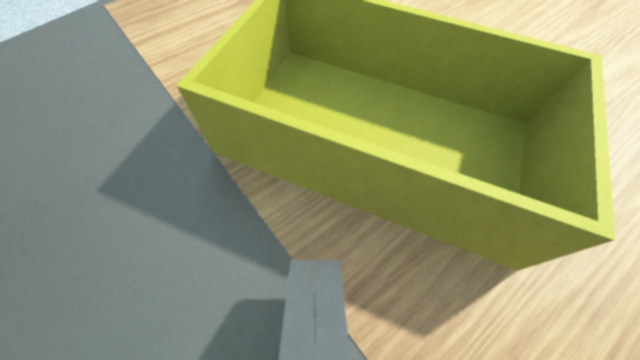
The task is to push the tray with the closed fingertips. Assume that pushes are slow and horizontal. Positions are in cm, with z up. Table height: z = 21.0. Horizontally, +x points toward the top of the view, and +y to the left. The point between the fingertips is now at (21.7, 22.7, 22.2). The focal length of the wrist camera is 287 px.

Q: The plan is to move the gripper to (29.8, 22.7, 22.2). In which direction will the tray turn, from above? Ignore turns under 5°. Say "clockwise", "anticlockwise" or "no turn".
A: clockwise

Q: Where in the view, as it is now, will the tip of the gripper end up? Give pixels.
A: (316, 103)

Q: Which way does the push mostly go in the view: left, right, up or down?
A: up

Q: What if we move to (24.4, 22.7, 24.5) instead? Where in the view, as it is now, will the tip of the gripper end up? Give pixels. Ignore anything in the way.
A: (315, 178)

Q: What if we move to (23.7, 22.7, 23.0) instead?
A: (315, 216)

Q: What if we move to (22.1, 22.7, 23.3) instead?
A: (315, 256)
